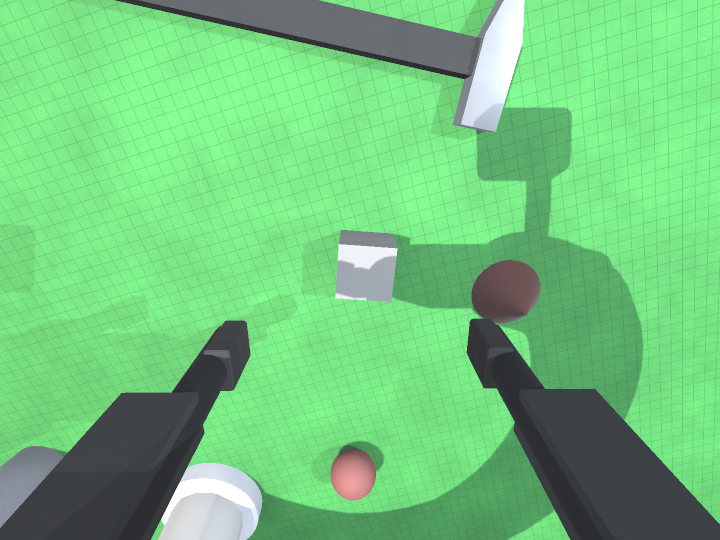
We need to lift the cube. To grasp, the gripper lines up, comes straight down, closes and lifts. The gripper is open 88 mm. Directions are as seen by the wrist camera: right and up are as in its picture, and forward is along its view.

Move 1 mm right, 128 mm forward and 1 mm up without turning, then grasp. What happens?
The fingers miss it, and close on air.
